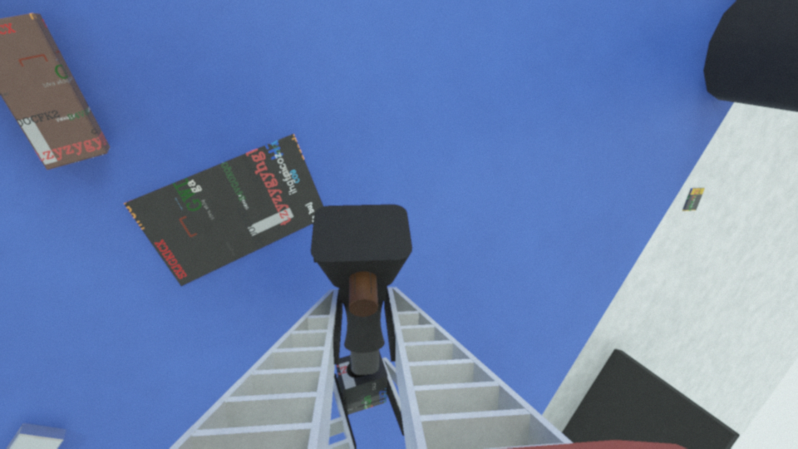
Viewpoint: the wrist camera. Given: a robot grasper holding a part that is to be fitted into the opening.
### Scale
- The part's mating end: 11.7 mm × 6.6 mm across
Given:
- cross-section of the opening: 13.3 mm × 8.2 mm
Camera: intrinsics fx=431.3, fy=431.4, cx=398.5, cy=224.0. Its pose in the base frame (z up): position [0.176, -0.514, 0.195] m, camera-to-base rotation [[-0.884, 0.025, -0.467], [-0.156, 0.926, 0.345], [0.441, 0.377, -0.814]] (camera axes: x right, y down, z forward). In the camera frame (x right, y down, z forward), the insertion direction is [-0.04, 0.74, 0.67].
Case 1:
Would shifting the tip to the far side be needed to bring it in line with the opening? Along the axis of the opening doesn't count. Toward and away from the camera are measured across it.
yes
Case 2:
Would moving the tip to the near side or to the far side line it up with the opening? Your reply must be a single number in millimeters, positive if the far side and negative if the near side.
3
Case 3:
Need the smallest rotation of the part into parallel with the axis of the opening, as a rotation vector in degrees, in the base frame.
[0, 0, 0]
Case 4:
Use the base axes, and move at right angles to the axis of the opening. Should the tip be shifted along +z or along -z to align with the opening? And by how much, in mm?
-z, 3 mm
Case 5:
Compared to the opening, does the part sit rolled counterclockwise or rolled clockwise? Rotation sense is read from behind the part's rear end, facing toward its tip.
clockwise
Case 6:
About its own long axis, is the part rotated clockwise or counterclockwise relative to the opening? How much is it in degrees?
clockwise, 15 degrees
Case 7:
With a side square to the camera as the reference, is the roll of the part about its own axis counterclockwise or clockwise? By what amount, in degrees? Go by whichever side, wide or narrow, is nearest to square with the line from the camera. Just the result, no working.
0 degrees
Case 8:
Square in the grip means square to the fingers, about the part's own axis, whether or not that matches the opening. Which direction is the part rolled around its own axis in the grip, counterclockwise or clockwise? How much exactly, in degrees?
0 degrees
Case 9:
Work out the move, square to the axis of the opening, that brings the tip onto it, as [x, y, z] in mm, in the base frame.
[0.6, -0.9, -3.5]
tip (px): (365, 367)
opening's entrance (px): (361, 367)
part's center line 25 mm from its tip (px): (364, 334)
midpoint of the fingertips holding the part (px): (363, 298)
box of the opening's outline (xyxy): [346, 357, 376, 378]
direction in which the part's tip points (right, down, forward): [-0.04, 0.74, 0.67]
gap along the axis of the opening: 6 mm
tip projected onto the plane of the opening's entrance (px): (365, 374)
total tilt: 0 degrees
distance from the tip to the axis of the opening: 4 mm
